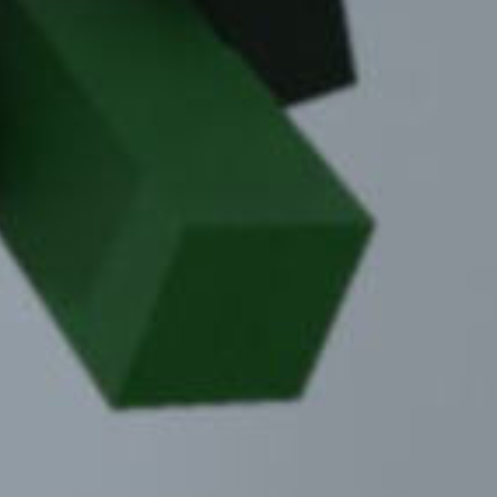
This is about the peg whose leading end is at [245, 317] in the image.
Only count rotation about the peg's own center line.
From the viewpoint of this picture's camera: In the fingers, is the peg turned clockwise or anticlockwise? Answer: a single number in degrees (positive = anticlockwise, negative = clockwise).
-24

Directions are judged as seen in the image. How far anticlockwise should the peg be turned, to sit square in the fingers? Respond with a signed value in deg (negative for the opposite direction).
24
